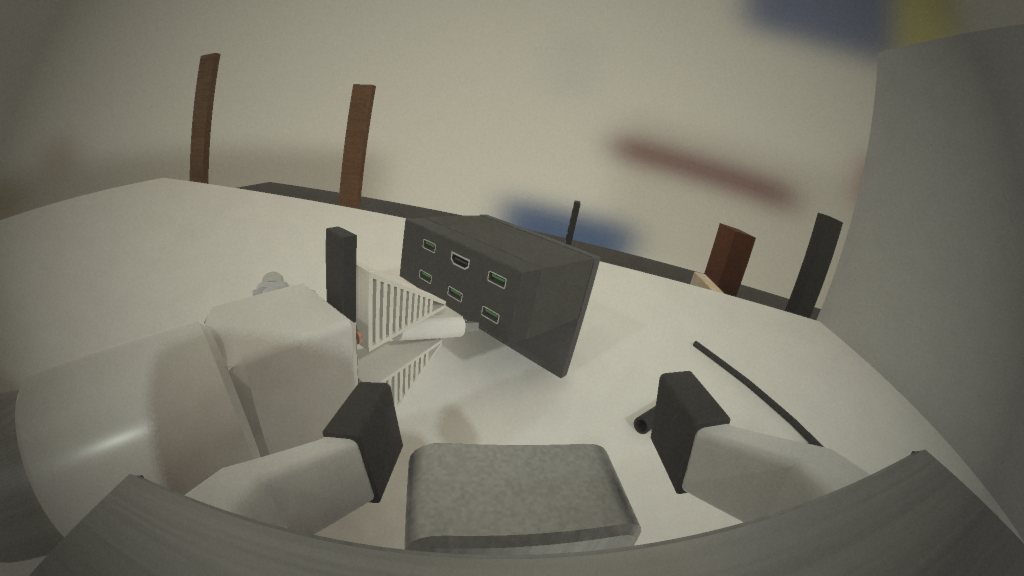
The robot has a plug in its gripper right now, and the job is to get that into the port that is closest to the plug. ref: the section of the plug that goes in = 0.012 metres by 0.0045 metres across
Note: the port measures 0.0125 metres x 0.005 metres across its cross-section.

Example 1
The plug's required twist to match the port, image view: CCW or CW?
CW
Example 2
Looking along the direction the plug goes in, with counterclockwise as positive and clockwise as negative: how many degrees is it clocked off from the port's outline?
18.8°
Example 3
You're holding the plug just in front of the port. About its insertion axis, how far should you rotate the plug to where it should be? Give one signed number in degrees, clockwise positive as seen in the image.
+18.8°
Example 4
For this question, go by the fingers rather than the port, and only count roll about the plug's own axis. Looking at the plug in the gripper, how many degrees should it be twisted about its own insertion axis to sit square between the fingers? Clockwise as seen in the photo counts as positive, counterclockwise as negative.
18.4°
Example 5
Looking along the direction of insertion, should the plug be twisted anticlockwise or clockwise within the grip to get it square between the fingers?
clockwise
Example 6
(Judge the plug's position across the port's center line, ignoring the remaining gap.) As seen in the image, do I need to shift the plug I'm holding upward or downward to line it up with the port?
upward
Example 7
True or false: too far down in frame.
True
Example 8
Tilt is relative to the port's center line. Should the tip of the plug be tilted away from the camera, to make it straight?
No
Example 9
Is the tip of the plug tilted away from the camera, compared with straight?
Yes
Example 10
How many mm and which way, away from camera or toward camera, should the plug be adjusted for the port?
4 mm away from the camera.
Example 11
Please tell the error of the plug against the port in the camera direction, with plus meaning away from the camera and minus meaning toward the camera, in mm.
-4 mm
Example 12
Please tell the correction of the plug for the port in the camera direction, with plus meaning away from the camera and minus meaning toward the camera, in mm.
+4 mm
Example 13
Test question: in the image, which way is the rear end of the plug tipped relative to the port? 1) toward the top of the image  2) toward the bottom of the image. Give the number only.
1
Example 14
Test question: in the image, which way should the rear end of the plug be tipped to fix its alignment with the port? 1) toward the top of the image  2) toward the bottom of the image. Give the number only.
2
